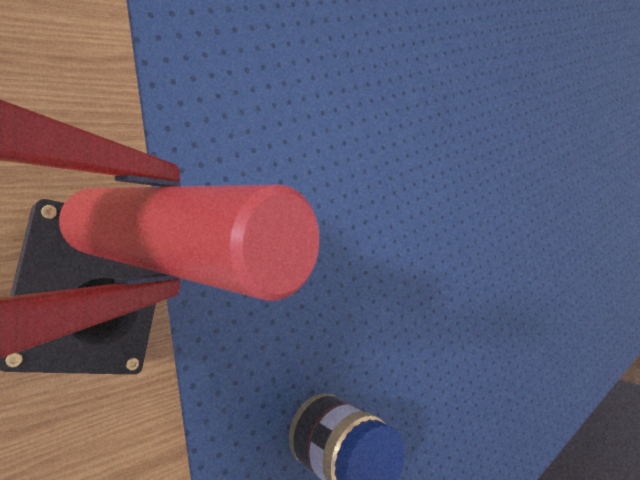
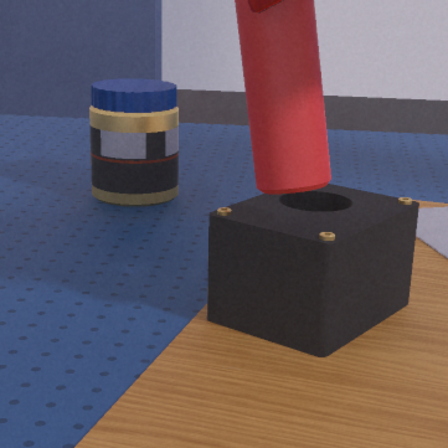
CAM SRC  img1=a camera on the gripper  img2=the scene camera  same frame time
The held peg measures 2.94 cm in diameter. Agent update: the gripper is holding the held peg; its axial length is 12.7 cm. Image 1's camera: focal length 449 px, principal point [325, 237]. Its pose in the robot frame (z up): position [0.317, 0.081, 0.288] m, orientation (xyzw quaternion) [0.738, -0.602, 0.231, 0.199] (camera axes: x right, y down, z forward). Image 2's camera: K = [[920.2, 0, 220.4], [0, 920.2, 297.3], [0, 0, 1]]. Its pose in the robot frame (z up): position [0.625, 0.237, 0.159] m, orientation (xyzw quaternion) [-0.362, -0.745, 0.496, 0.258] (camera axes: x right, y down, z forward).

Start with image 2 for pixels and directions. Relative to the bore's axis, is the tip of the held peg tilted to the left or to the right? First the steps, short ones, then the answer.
Tip at [294, 188]
50 mm back along its center line: [280, 57]
If it were straight, that would be at [301, 57]
The difference has a component of 21.7 px to the left
At about 2.67 px/mm, that's 21.7 / 2.67 = 8.1 mm
Its back end leans asin(8.1 / 50) = 9° that way, so its tip points to the right
=> right
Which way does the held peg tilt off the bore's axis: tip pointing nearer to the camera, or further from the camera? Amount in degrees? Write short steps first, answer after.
If it were straight, the held peg would be seen about 75° from end-on
It's seen about 82° from end-on
Its back end leans 82 - 75 = 7° further from the camera, so its tip points nearer to the camera
=> 7 degrees nearer
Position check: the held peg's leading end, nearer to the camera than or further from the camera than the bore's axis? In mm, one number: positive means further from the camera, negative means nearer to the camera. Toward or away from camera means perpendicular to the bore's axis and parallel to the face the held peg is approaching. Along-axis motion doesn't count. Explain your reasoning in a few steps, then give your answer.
Image 2: tip at [294, 188], bore at [315, 201]
Image 1: tip at [94, 220], bore at [102, 311]
Let g be the gap along the axis, d the offset away from image 2's camera, and s the offset to the right in image 2
s ≈ -9.2 mm
In image 2 it looks 4.6 mm out along the axis: 0.96 g + 0.27 d = 4.6
In image 1 it looks -30.6 mm out along the axis: 0.22 g + 0.89 d - 0.4 s = -30.6
Solving: g = 16.8 mm, d = -42.7 mm
=> -42.7
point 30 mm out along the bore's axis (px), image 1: [115, 321]
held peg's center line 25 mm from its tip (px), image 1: [117, 223]
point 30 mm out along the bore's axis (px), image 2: [320, 133]
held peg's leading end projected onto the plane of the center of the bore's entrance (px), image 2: [291, 229]
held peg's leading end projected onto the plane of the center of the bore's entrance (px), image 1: [88, 221]
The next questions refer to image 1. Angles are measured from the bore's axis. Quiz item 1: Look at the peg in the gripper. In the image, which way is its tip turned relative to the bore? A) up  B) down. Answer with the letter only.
A
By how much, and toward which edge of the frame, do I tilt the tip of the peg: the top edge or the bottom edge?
3° toward the bottom edge
